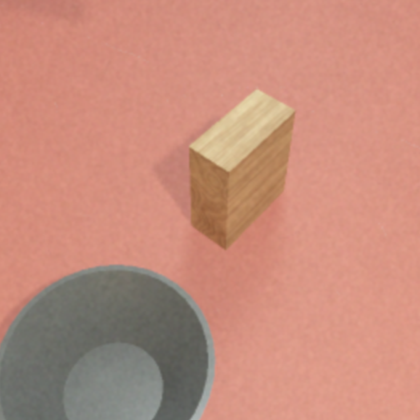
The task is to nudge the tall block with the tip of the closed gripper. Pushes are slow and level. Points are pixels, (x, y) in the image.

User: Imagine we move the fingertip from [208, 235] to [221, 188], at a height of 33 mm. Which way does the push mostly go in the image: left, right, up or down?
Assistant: up

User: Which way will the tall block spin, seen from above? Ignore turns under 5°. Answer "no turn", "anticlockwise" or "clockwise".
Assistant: clockwise
